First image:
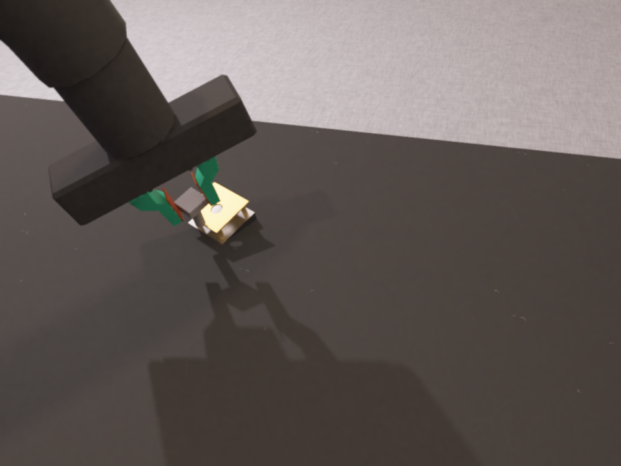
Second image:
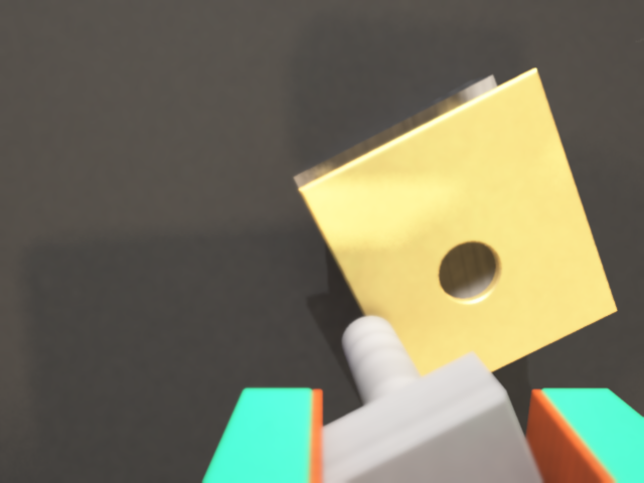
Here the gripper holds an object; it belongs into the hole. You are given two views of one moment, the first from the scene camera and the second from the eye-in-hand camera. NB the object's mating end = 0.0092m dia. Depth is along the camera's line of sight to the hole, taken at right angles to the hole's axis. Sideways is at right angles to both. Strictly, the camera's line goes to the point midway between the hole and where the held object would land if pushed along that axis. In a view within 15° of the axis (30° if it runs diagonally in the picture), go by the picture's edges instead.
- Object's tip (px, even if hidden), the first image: (200, 223)
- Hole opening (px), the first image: (216, 208)
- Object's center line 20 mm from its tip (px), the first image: (194, 209)
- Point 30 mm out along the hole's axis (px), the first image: (205, 186)
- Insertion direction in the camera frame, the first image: [0.20, 0.61, 0.77]
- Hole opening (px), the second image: (469, 272)
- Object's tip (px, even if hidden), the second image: (367, 338)
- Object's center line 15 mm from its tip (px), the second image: (394, 394)
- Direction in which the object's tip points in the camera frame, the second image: [-0.16, -0.33, 0.93]
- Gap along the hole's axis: 1.8 mm
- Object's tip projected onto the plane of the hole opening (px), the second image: (365, 333)
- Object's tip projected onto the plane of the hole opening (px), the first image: (201, 224)
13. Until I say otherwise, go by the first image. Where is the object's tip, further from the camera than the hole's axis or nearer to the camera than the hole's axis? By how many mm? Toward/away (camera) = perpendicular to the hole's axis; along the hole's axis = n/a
9.5 mm nearer
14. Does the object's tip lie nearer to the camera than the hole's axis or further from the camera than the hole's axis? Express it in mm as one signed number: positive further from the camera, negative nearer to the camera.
-9.5
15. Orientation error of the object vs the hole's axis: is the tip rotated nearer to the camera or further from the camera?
Further
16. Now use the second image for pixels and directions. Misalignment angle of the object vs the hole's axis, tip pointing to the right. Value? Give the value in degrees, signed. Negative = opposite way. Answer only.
-4
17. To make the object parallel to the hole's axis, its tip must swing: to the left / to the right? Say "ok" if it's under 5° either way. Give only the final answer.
ok
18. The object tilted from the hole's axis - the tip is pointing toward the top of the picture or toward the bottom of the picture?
Up
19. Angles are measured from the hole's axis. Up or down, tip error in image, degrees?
Up 5°
